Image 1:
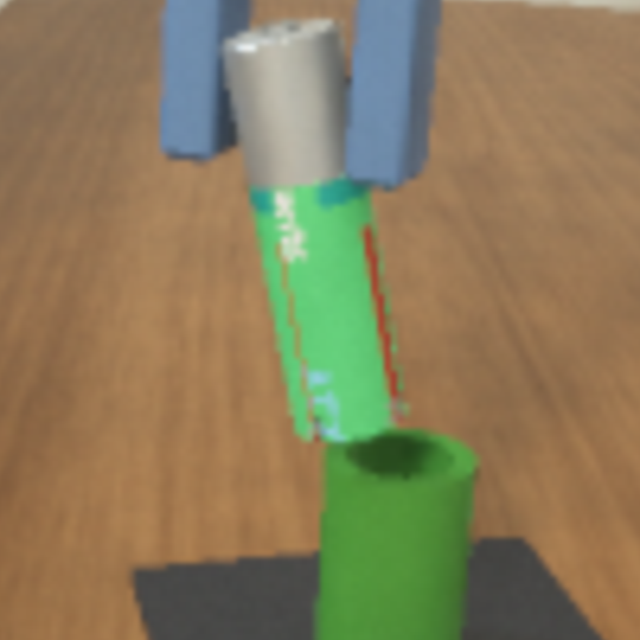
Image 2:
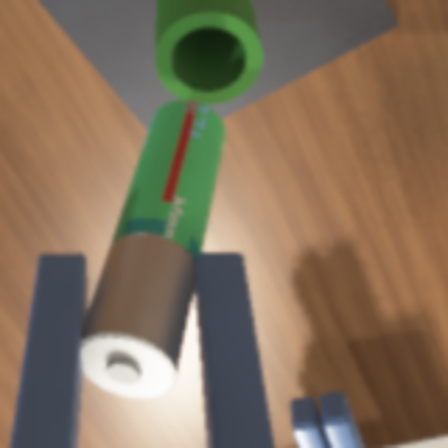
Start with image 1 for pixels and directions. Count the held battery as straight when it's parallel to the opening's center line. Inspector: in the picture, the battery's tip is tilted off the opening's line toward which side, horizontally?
Right

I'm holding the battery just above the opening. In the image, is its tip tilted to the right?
Yes

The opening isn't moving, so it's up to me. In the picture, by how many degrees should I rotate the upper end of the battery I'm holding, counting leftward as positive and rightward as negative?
-11.6°

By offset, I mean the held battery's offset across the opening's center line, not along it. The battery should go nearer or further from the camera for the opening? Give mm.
Further, 11.0 mm.

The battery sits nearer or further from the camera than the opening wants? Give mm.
Nearer, 11.0 mm.

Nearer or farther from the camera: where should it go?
farther

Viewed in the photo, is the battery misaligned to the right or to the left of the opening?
Left

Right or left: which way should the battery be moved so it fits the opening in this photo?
right

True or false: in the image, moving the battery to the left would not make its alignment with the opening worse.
False
